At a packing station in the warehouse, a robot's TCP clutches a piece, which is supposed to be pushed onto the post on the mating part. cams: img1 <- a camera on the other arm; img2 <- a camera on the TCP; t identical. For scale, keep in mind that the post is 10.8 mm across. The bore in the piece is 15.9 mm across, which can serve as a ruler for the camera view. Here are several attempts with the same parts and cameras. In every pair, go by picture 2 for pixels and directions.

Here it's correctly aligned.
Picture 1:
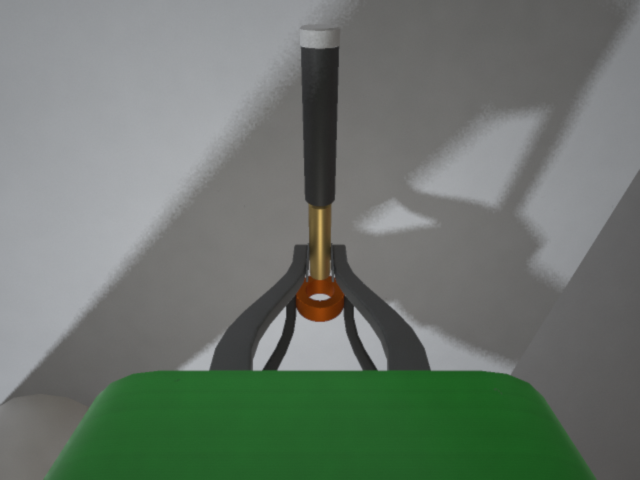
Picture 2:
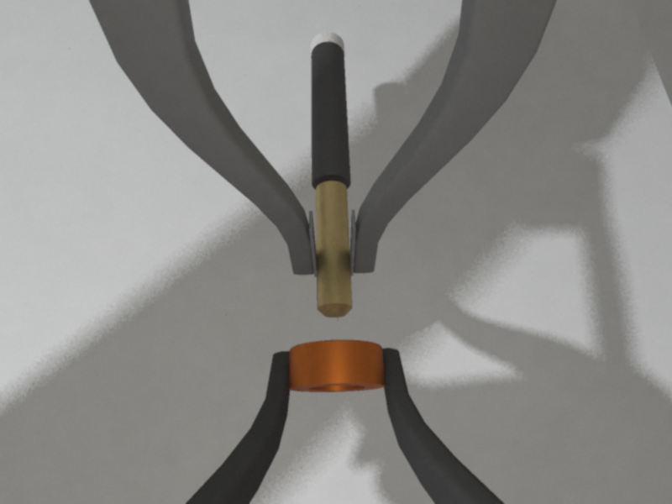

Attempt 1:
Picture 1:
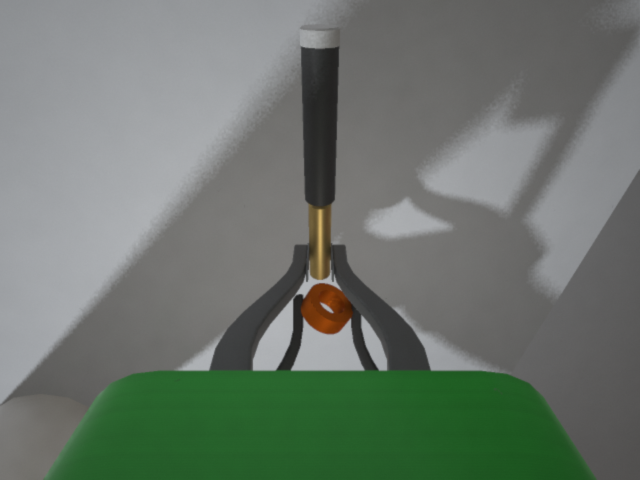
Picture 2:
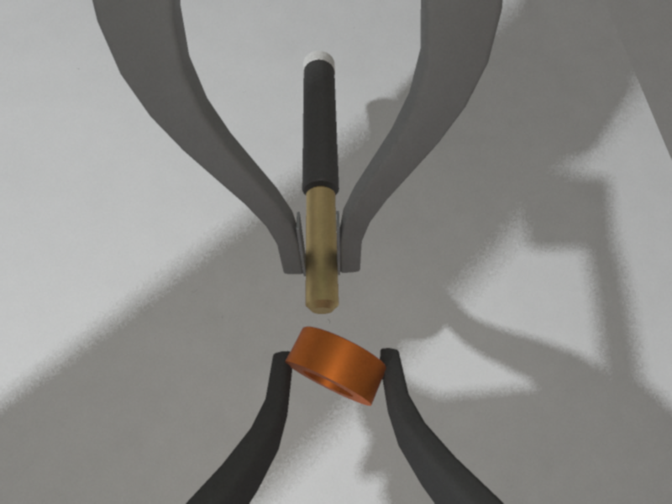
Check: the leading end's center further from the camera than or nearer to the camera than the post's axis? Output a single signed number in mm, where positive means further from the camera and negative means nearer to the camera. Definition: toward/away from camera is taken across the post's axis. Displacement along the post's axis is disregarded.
-5.8

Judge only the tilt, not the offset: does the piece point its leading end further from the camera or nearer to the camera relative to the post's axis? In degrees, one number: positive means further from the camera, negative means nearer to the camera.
-1

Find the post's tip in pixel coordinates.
(322, 310)

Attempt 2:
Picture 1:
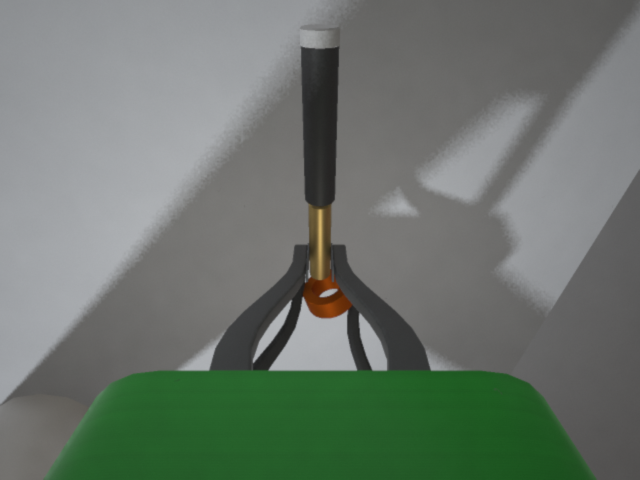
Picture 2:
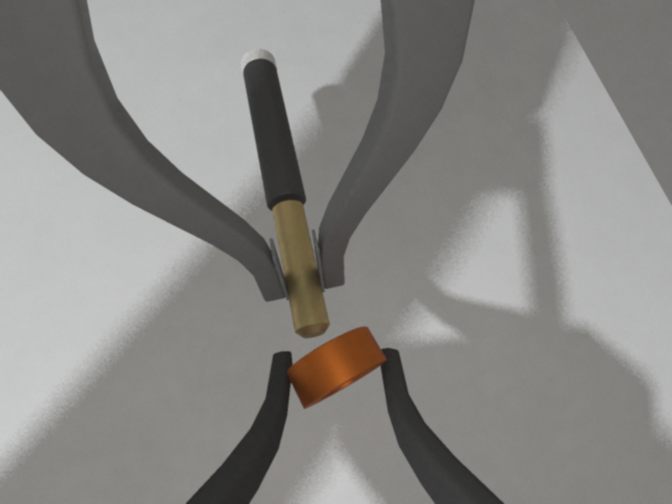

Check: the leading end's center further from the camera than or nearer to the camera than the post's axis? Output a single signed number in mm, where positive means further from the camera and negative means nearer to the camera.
-1.7

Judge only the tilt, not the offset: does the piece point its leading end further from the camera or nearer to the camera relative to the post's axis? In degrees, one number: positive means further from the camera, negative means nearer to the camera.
-1

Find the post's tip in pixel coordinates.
(313, 335)
